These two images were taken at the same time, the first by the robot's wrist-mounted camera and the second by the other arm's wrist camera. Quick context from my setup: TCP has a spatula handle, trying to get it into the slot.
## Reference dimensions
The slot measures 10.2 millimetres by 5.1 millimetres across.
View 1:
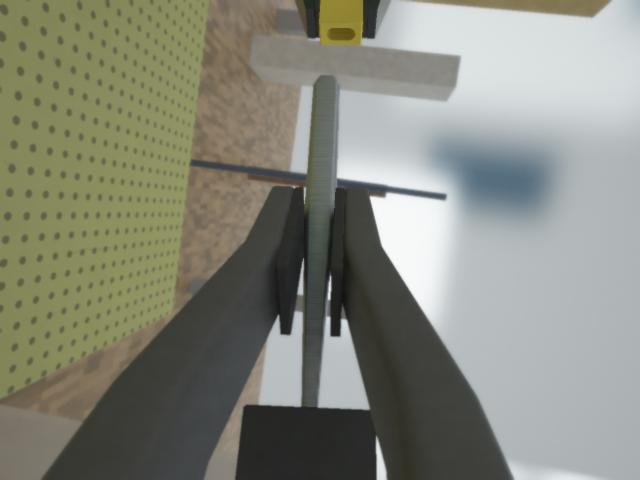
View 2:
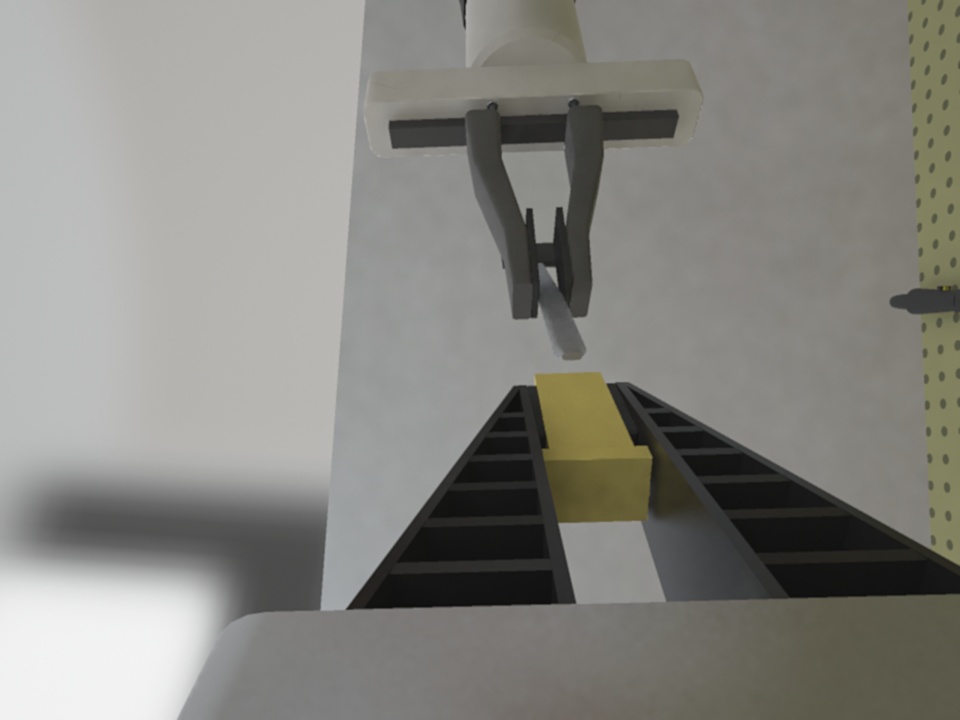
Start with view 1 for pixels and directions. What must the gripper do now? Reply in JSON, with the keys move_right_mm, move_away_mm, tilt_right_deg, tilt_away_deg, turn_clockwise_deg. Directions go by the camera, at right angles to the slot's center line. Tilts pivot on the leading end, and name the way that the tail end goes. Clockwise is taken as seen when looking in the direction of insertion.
{"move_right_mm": 4.0, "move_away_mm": 0.1, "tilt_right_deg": 0, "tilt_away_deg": 0, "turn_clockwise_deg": 0}
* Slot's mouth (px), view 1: (340, 34)
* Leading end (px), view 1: (327, 77)
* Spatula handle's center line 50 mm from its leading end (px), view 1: (320, 210)
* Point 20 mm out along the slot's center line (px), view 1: (339, 76)
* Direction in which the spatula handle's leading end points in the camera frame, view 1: [0.04, -0.90, 0.43]
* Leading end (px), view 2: (572, 356)
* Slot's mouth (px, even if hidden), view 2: (566, 391)
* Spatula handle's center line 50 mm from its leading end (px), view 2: (551, 301)
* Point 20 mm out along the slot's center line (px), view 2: (556, 358)
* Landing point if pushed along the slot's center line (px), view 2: (584, 390)
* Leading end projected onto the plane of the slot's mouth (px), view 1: (329, 33)
